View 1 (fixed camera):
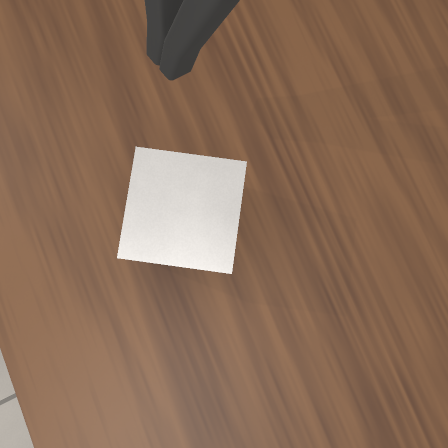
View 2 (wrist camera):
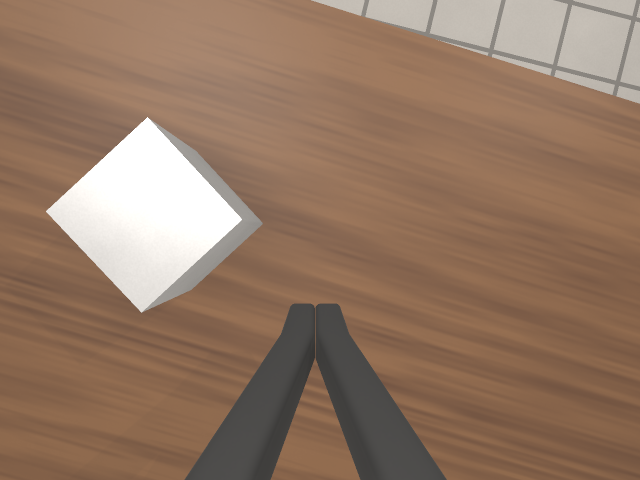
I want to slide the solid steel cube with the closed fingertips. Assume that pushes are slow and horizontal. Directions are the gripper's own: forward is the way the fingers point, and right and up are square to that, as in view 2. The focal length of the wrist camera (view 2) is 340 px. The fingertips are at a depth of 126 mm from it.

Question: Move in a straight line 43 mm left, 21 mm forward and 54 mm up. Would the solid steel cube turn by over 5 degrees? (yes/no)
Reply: yes

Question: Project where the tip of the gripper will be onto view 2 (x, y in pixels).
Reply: (196, 161)

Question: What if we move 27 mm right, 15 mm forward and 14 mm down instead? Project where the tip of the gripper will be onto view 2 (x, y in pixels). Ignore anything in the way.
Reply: (378, 325)

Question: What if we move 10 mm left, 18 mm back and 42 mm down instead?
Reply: (287, 444)

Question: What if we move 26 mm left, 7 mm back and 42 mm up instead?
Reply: (230, 216)
